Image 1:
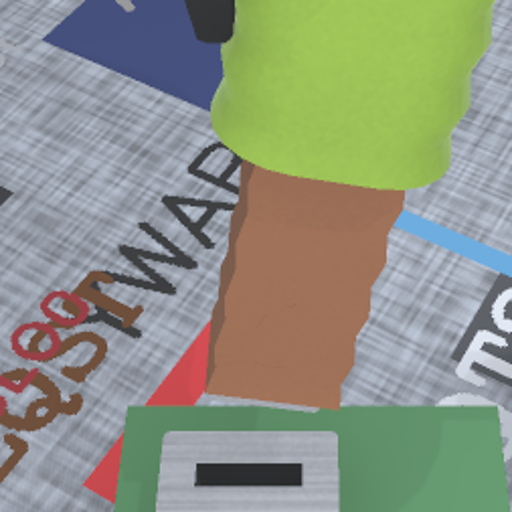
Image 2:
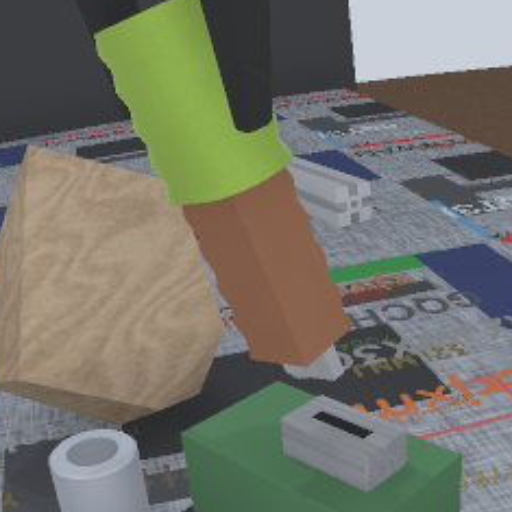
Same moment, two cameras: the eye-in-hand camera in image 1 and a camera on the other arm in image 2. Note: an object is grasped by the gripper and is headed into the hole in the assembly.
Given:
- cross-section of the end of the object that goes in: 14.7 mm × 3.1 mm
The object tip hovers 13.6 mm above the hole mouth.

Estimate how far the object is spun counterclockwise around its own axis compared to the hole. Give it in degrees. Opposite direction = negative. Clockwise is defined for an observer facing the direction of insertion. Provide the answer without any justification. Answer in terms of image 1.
0

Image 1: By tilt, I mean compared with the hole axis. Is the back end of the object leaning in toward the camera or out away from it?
away

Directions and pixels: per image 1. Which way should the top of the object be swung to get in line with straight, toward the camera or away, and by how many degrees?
Toward the camera, 11°

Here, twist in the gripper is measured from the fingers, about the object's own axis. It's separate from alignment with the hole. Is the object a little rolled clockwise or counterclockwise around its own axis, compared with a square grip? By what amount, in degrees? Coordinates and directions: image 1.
Counterclockwise, 1°

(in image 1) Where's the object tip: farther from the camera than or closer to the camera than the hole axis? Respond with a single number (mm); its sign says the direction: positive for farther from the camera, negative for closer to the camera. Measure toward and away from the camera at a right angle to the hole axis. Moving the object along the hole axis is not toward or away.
4.0

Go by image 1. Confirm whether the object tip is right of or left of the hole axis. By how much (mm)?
Right, 3.0 mm

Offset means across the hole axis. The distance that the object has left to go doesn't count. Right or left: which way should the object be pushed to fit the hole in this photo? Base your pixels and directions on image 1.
It should be pushed to the left.

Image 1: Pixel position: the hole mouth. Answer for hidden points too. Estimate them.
[248, 474]

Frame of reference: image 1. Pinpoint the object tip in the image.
[263, 398]

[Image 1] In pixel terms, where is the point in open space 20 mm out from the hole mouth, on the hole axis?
[240, 402]

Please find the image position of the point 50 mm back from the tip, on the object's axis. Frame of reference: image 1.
[343, 84]

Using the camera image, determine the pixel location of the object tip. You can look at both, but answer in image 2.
[315, 373]

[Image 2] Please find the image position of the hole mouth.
[342, 424]

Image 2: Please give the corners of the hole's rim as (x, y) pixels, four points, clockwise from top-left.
[311, 417], [322, 410], [374, 431], [363, 439]

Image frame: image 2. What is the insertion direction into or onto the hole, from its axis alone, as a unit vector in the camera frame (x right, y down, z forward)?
[0.12, 0.91, 0.39]

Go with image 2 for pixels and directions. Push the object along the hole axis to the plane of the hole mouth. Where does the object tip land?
[319, 429]

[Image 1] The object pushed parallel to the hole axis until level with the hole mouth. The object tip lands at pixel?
[267, 446]

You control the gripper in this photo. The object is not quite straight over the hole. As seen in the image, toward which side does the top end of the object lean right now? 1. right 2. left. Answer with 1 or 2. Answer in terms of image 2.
2

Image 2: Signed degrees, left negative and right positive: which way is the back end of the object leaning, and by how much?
-17°

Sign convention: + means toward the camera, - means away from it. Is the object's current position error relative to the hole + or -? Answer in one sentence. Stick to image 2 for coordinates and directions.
The error is +.

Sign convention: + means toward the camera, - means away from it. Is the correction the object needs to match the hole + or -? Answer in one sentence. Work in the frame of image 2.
The correction is -.
